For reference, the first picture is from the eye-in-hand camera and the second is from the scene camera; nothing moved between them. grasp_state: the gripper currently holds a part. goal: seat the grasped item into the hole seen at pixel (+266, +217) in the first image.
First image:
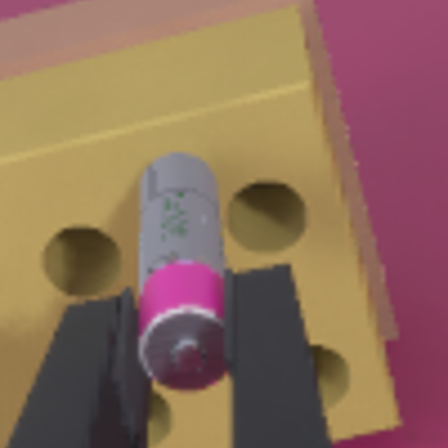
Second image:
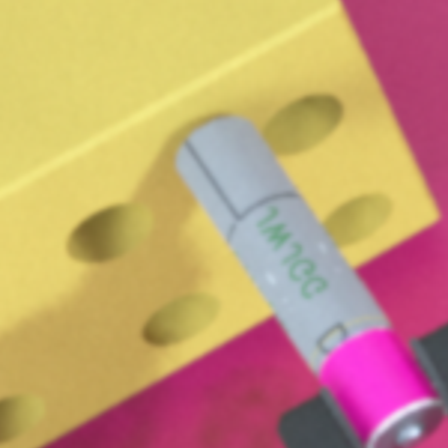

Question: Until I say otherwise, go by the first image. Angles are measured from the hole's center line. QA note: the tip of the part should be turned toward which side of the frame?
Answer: Right
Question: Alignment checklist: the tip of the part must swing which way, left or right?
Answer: right
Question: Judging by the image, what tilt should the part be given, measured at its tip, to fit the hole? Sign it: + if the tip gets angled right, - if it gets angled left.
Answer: 3°
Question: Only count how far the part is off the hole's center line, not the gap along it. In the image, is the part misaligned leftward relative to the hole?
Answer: Yes
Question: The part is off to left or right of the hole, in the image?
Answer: Left
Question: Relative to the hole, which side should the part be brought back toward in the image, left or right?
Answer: Right
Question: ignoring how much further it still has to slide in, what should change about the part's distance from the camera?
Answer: make it farther
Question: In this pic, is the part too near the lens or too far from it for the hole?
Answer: Too near
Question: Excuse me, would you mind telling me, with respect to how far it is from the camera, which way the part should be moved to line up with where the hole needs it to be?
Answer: Farther from the camera
